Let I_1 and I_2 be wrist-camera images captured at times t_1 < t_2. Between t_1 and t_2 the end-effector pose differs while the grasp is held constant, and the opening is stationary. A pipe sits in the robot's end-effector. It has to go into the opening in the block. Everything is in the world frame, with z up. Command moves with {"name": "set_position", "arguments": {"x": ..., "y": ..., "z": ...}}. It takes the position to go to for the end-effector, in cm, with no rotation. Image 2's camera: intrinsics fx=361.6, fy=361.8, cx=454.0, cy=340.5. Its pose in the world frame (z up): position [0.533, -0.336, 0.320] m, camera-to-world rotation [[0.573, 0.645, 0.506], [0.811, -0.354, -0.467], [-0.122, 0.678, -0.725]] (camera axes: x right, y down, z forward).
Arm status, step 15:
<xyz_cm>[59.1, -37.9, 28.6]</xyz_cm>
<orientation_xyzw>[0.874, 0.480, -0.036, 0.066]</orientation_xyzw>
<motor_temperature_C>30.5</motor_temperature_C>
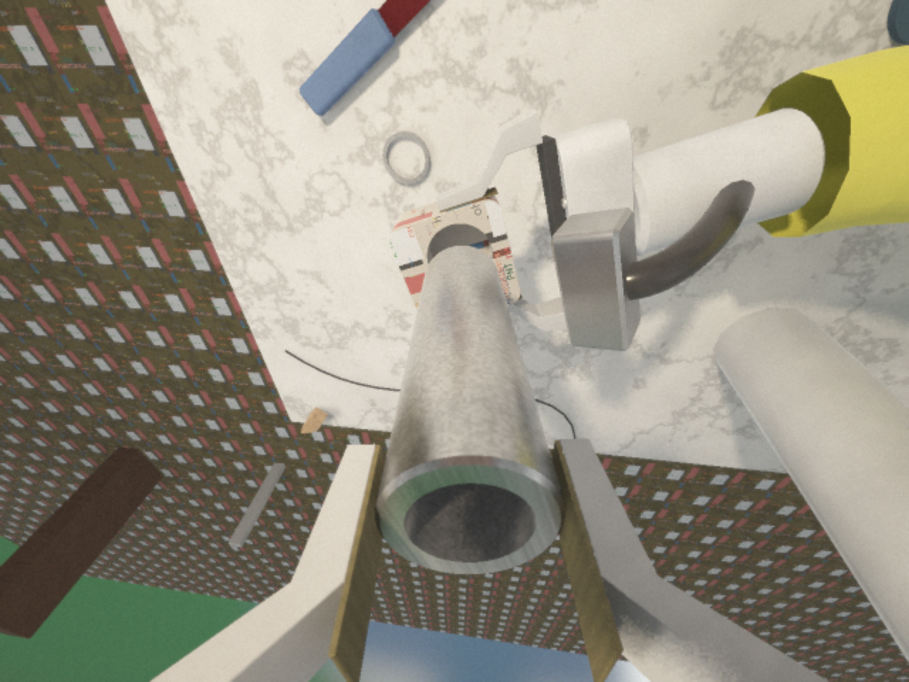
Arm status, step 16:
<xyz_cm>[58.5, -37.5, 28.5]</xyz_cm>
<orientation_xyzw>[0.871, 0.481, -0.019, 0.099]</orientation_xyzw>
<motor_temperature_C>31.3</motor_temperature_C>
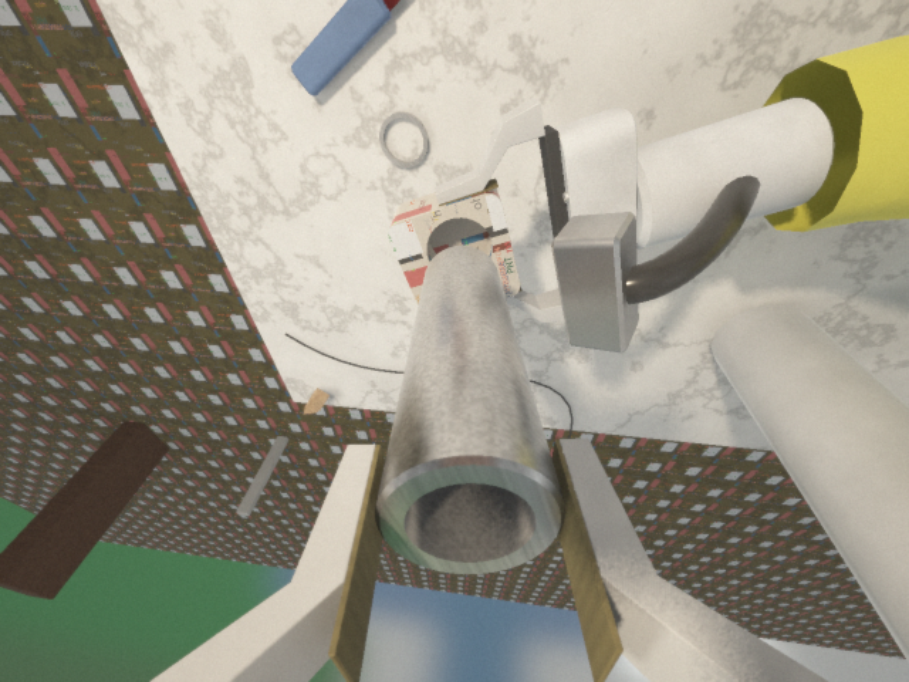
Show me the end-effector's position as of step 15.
[59.1, -37.9, 28.6]
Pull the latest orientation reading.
[0.871, 0.481, -0.019, 0.099]
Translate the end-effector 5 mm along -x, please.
{"name": "set_position", "arguments": {"x": 58.0, "y": -37.5, "z": 28.5}}
